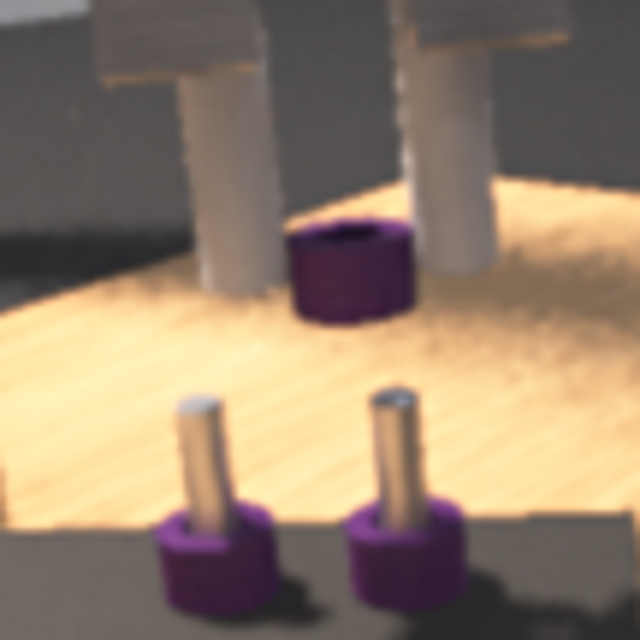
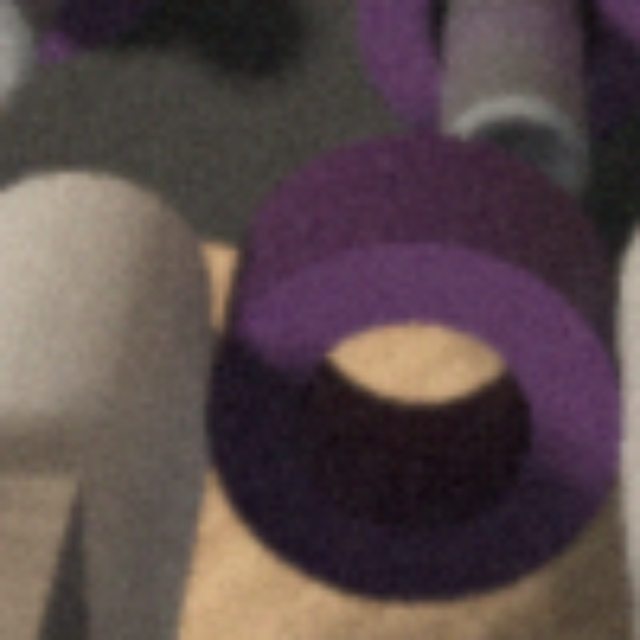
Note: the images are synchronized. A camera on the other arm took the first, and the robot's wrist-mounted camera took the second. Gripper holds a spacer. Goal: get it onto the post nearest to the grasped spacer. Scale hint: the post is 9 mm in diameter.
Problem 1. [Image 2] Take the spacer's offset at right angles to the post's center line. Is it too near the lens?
No
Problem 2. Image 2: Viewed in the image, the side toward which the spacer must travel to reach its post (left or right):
Right
